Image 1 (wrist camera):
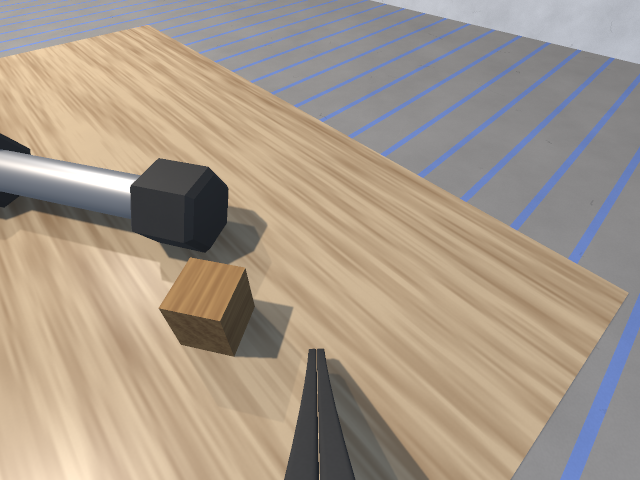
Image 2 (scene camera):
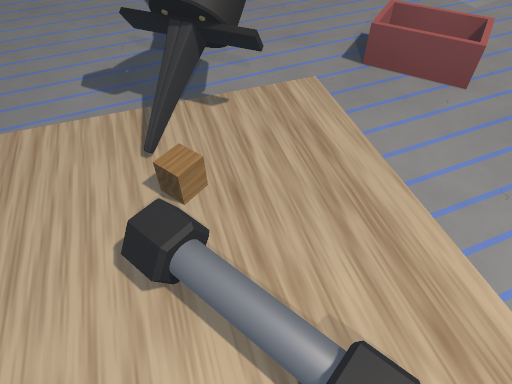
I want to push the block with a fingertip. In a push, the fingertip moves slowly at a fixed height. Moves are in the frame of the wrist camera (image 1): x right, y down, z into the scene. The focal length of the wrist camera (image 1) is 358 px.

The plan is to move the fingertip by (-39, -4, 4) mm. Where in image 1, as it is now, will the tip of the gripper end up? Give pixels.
(221, 342)

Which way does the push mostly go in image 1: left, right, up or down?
left

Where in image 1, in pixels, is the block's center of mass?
(212, 307)

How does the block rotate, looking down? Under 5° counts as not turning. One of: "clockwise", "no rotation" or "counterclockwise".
clockwise

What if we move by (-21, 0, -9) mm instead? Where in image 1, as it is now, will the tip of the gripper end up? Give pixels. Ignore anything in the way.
(262, 362)

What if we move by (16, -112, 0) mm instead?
(357, 77)
